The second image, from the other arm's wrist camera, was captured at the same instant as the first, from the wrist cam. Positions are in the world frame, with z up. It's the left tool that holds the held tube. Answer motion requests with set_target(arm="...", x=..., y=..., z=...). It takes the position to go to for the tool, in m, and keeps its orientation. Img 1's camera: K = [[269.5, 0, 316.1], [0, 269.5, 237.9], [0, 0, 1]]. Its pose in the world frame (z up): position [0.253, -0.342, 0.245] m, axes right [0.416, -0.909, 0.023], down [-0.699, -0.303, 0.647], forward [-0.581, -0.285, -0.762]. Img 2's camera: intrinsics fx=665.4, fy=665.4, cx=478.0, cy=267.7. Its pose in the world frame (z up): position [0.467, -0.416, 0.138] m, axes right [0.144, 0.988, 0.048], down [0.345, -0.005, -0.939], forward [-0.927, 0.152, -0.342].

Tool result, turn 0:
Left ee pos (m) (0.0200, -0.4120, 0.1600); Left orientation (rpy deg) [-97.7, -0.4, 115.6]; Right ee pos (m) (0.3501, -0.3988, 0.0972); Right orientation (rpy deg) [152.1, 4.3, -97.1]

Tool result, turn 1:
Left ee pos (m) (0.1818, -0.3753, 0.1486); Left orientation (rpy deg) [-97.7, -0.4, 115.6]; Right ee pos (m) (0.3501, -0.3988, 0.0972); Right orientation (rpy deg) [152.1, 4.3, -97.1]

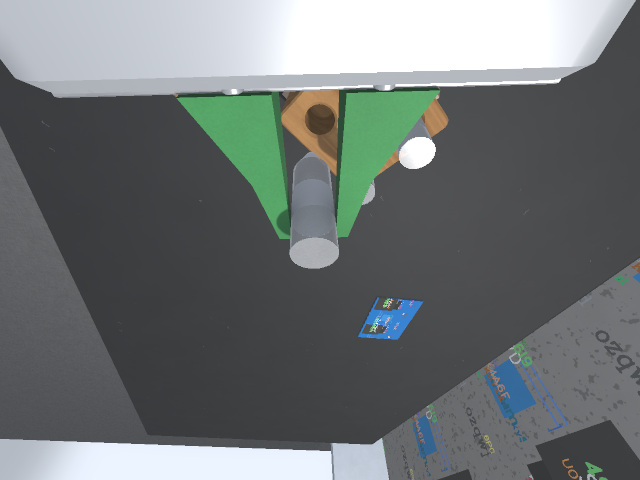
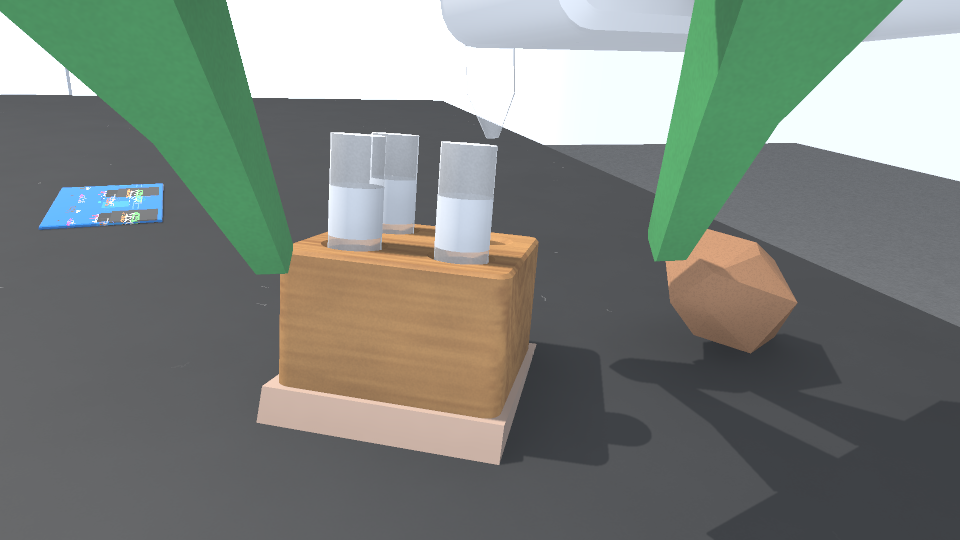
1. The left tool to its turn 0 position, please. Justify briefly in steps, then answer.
Now at (0.1818, -0.3753, 0.1486)
Move by (-0.1618, -0.0367, 0.0114)
x: 0.1818 - 0.1618 = 0.0200
y: -0.3753 - 0.0367 = -0.4120
z: 0.1486 + 0.0114 = 0.1600
Final answer: set_target(arm="left", x=0.0200, y=-0.4120, z=0.1600)
